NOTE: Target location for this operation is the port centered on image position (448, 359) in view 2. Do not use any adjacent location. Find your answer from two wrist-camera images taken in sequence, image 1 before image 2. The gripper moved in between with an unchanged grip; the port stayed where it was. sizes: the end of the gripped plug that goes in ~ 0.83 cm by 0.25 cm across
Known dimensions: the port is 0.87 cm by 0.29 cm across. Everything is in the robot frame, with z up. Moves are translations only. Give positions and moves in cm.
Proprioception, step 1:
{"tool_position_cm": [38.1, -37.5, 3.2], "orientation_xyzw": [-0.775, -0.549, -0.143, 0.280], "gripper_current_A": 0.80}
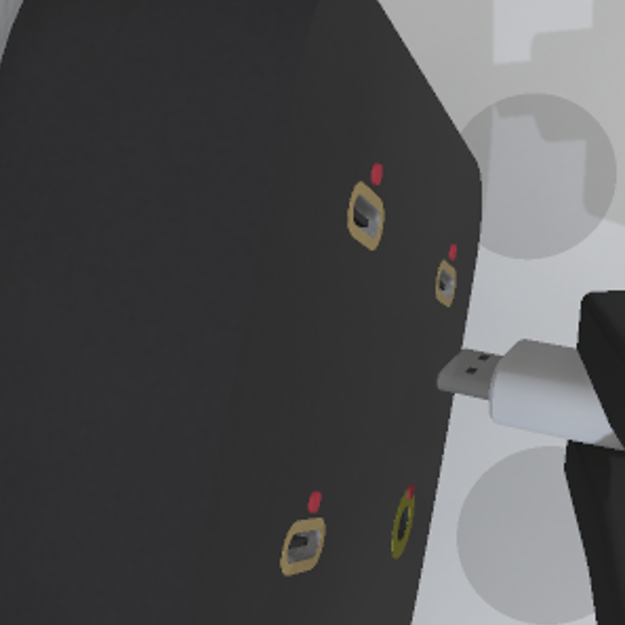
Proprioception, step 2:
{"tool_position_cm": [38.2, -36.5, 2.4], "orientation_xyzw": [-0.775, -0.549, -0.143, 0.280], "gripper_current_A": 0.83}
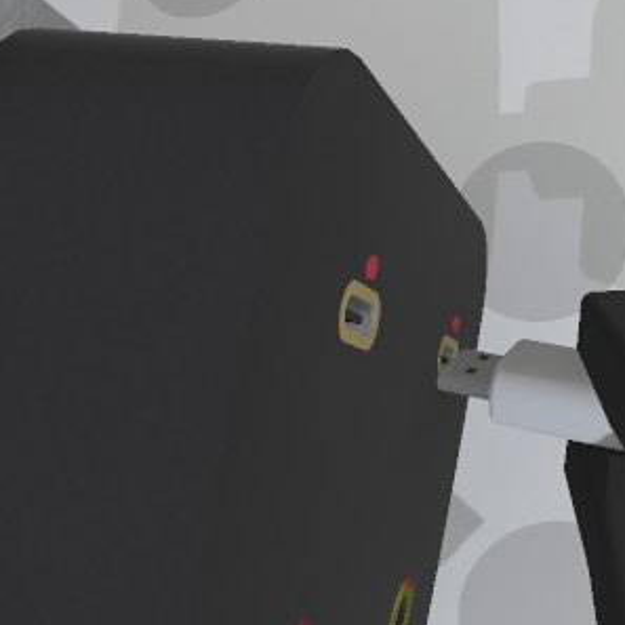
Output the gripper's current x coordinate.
38.2 cm
